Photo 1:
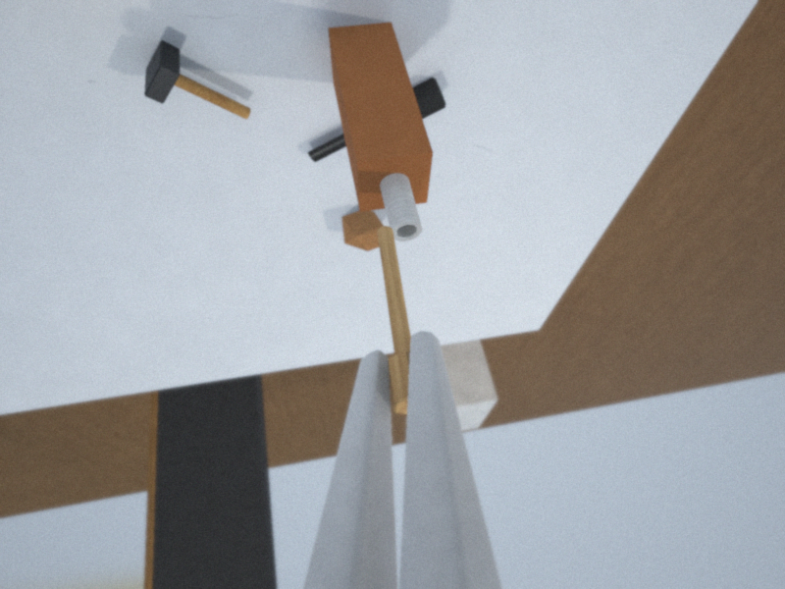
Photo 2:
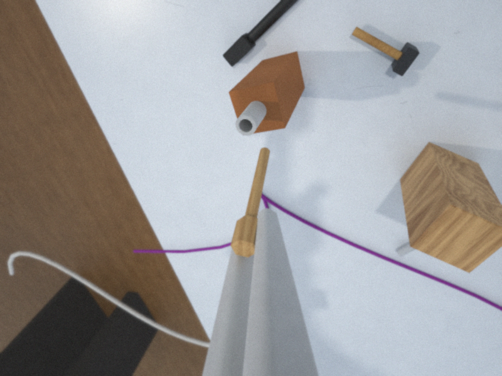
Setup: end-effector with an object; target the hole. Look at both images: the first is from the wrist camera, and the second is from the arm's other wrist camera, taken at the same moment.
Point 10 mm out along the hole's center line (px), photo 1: (413, 257)
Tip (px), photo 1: (385, 231)
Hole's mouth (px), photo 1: (406, 231)

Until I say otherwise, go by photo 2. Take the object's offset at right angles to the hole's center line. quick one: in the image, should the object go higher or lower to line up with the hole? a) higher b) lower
a

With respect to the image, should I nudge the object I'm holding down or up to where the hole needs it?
up

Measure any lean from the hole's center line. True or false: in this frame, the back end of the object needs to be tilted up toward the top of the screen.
True

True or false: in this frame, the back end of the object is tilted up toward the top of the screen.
False
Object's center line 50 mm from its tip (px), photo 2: (247, 233)
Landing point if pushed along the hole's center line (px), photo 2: (268, 144)
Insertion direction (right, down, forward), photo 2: [0.27, -0.55, 0.79]
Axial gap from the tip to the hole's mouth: 7.2 mm
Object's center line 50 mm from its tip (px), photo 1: (408, 378)
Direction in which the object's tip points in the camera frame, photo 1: [-0.12, -0.77, 0.63]
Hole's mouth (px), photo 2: (245, 125)
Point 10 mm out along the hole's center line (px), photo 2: (239, 134)

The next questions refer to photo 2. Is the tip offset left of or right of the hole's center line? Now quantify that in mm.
Right, 11.5 mm

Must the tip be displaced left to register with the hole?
Yes
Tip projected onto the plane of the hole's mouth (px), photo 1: (380, 212)
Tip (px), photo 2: (264, 151)
